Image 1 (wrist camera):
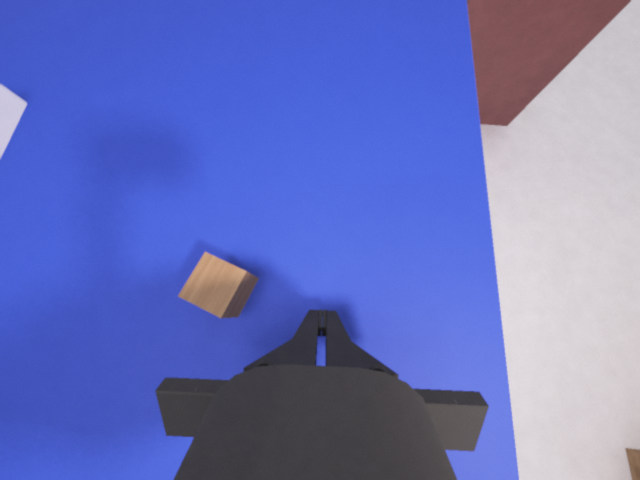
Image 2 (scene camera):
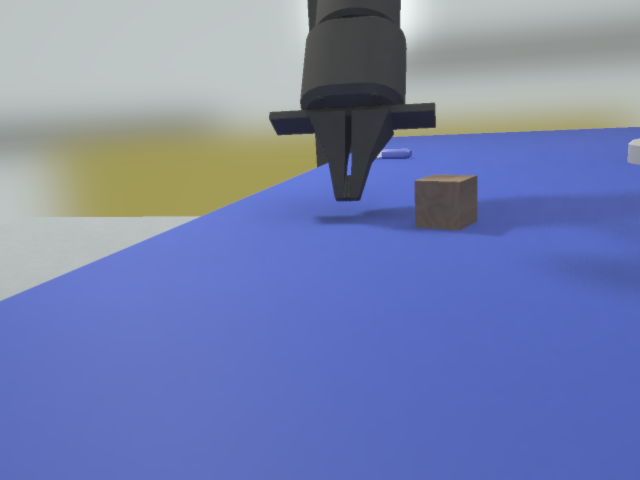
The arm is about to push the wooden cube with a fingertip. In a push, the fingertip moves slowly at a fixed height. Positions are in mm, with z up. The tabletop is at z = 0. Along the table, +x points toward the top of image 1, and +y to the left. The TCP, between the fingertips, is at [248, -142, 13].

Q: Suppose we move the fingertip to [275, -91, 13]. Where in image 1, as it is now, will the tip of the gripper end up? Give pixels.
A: [237, 265]

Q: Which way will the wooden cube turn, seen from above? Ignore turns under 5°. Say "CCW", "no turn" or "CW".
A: CCW

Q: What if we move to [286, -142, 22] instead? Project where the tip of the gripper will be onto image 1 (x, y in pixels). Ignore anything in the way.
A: [322, 244]
